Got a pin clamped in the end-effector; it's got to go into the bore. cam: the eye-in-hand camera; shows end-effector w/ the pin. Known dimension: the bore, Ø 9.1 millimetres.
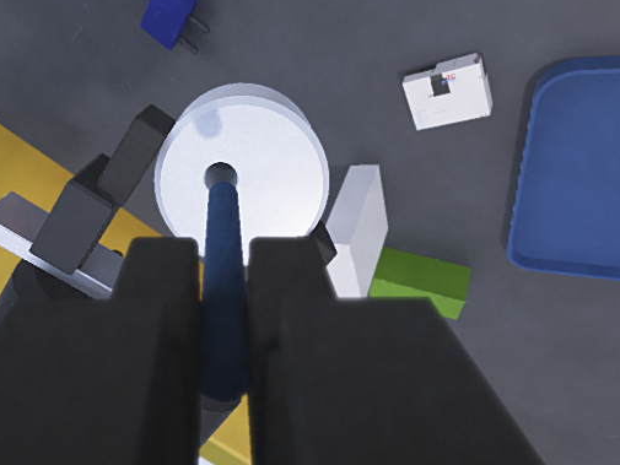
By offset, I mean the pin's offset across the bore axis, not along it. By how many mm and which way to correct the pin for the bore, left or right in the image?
1 mm left

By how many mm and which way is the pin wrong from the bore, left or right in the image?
1 mm right

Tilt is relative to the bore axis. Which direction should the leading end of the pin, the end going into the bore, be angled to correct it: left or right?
right

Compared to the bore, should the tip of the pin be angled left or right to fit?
Right.

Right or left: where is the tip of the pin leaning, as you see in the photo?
left

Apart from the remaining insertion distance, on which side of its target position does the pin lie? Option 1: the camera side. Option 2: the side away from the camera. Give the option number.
1
